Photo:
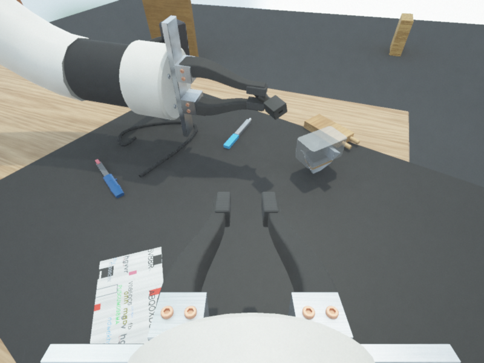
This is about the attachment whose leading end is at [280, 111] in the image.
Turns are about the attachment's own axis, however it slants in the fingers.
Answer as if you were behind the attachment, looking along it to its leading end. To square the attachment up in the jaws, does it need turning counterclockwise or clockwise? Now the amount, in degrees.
Counterclockwise, 18 degrees

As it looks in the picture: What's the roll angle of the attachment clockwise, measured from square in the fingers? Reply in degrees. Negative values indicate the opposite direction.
-18
